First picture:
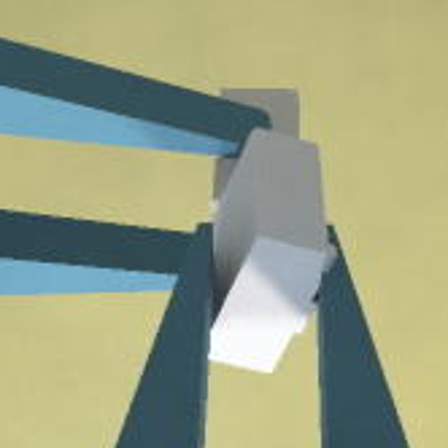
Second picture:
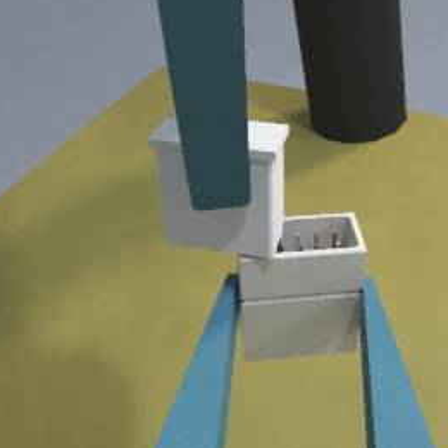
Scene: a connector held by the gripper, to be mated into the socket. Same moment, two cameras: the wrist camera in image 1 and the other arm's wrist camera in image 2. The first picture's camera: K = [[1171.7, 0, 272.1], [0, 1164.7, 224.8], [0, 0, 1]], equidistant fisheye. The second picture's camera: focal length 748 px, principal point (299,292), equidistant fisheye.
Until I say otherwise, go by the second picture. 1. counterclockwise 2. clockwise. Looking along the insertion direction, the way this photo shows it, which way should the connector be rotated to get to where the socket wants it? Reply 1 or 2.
1
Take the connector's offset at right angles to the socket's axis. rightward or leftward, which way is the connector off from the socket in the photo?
leftward
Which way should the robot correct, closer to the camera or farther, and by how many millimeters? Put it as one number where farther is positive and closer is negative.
+1.0 mm
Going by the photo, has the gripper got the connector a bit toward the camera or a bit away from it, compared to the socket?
A bit toward the camera, 1.0 mm.
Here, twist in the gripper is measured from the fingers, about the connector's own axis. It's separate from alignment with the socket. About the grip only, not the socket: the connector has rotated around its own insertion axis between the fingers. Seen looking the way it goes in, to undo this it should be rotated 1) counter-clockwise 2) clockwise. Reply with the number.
1
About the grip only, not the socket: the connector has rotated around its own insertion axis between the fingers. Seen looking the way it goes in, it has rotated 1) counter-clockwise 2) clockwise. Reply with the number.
2
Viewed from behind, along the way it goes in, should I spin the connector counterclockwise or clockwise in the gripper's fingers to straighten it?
counterclockwise
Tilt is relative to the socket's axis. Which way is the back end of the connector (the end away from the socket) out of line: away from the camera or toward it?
Away from the camera
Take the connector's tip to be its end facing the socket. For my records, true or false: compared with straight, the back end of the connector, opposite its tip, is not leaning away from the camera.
False
